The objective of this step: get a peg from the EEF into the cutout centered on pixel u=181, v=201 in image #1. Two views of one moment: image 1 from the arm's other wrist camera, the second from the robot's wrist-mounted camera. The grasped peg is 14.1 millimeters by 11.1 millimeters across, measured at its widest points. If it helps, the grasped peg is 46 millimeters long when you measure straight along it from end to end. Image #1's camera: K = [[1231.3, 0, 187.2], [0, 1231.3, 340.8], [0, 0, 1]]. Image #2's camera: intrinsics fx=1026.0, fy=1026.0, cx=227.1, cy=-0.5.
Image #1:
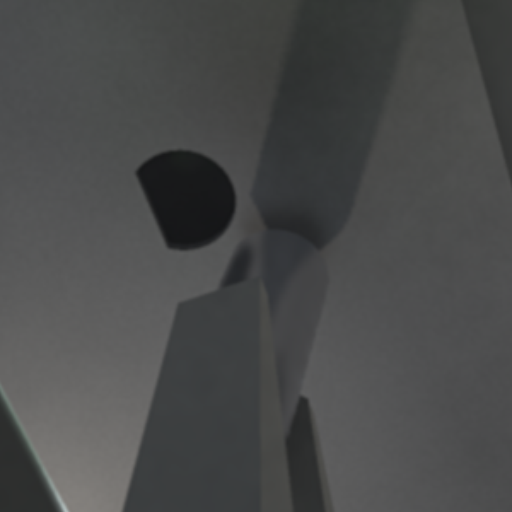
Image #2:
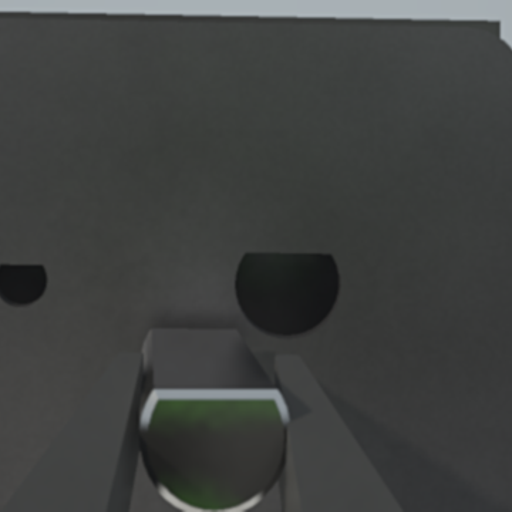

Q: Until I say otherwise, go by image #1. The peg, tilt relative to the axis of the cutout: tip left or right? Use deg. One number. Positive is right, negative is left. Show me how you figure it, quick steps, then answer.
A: Tip at (277, 275)
10 mm back along its center line: (265, 309)
If it were straight, that would be at (276, 311)
The difference has a component of 11.0 px left
At about 7.79 px/mm, that's 11.0 / 7.79 = 1.4 mm
Its rear end leans asin(1.4 / 10) = 8° that way, so its tip points right
Answer: 8
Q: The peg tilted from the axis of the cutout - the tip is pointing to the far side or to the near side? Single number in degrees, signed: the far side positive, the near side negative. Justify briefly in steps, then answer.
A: If it were straight, the peg would be seen about 28° from end-on
It's seen about 27° from end-on
Its rear end leans 28 - 27 = 1° to the near side, so its tip points to the far side
Answer: 1
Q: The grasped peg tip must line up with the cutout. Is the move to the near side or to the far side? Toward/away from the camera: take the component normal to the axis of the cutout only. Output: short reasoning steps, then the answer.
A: Image #1: tip at (277, 275), cutout at (181, 201)
Image #2: tip at (193, 359), cutout at (287, 284)
Let g be the gap along the axis, d the offset away from image #1's camera, and s the offset to the right in image #1
s ≈ 14.0 mm
In image #1 it looks 7.2 mm out along the axis: 0.42 g + 0.9 d - 0.09 s = 7.2
In image #2 it looks 5.4 mm out along the axis: 0.21 g - 0.68 d + 0.7 s = 5.4
Solving: g = 3.8 mm, d = 7.6 mm
Answer: near side
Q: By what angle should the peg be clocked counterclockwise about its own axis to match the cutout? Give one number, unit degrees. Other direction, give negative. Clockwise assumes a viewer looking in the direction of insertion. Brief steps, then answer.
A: Across its tip, its midline runs from (244, 283) to (311, 266)
Matched to the cutout, that would run from (244, 283) to (311, 266)
So it's rolled about 0°
Answer: 0
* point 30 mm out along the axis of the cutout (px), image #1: (160, 309)
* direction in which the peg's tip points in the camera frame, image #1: [0.22, -0.48, 0.85]
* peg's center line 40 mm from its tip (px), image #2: (211, 423)
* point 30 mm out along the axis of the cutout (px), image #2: (305, 342)
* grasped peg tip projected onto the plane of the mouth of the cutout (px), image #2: (193, 351)
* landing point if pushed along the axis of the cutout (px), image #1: (278, 262)
